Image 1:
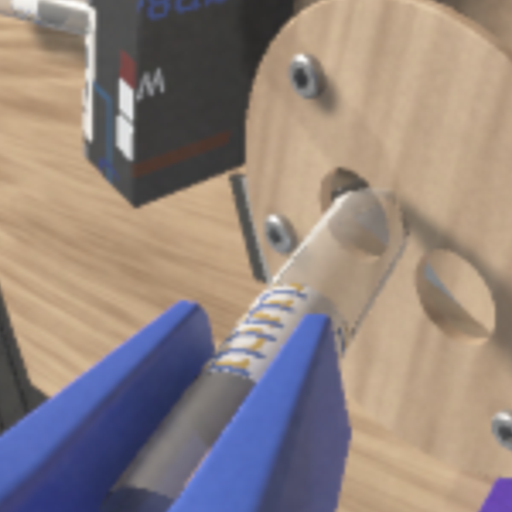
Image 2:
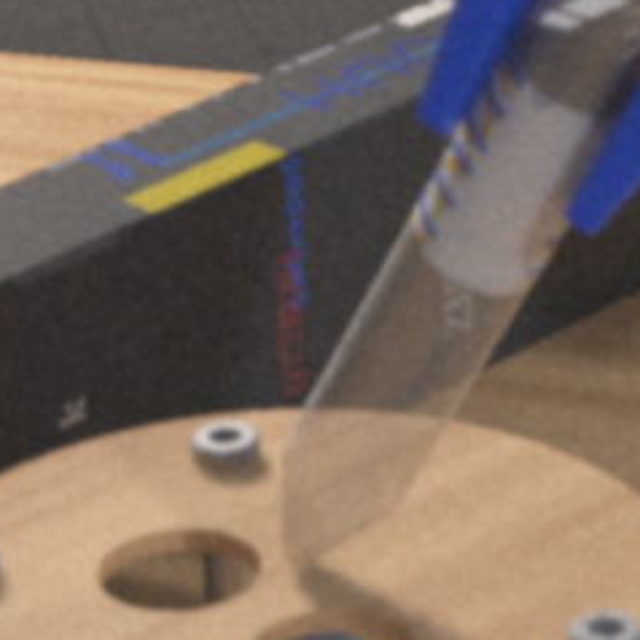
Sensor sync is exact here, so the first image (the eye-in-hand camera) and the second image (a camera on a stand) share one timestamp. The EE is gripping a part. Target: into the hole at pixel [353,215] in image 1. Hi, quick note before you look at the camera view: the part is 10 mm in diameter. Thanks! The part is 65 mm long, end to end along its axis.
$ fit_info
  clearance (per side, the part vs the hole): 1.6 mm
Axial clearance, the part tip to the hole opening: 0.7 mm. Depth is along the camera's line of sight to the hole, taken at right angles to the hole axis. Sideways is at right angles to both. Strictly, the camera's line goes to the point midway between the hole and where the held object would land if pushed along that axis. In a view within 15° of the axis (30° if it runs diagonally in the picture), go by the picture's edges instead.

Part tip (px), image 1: x=389, y=199
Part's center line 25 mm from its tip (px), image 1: x=324, y=293
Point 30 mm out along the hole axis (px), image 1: x=171, y=303
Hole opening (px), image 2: x=179, y=569
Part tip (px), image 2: x=296, y=552
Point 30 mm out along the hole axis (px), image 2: x=156, y=221
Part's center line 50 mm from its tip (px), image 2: x=585, y=55
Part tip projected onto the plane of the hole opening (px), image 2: x=296, y=560
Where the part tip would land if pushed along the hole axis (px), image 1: x=393, y=197

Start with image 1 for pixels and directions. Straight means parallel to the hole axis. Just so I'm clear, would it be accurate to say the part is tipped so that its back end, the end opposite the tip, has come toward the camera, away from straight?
Yes

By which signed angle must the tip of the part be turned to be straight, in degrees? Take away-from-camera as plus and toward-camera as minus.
-25°

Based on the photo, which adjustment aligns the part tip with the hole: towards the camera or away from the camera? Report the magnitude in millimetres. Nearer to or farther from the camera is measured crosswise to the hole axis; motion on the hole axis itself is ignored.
Away, 9 mm

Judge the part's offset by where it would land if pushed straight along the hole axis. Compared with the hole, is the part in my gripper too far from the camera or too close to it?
It's too close to the camera.

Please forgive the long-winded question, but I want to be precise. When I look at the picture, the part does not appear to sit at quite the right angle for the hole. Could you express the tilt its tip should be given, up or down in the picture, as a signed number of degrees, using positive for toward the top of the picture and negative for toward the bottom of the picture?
-13°

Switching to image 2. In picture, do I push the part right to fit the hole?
No

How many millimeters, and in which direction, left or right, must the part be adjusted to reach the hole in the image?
9 mm, left
